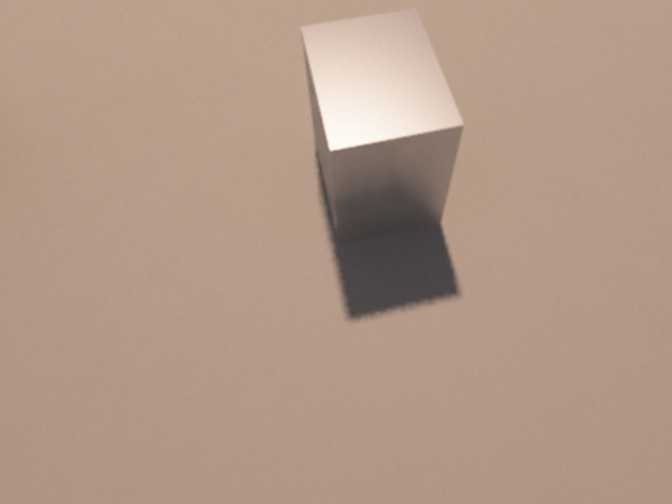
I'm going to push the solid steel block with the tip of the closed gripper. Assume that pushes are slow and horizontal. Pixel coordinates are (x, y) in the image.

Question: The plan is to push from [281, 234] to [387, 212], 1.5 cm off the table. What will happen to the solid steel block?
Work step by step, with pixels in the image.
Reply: In the image, it goes mostly right.
The center of mass is at [375, 131]. Projected to the push's height, it's at [375, 153].
The push's line passes below the center of mass.
Pushing right, below the center of mass, turns it counterclockwise.
Answer: It slides, and turns counterclockwise by about 45° (seen from above).
